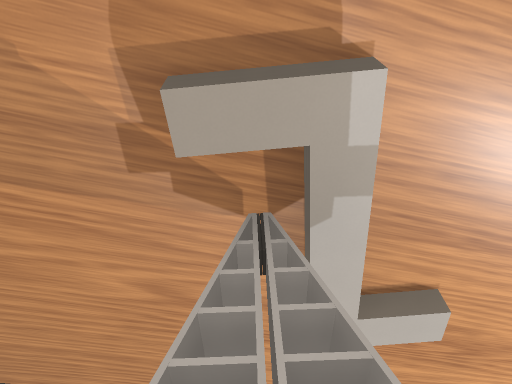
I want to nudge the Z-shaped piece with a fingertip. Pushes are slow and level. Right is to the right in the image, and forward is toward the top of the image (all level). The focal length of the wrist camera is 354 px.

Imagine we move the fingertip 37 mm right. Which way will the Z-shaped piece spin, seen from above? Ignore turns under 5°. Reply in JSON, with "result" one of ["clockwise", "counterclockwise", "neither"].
{"result": "clockwise"}
